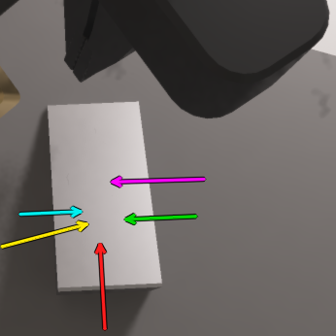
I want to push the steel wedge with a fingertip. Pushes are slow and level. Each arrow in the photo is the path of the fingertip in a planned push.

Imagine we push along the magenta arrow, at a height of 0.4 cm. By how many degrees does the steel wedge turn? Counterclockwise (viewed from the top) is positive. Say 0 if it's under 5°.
27

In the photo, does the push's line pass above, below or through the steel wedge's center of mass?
Above it

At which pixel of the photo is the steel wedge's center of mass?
(101, 221)

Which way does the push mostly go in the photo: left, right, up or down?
left
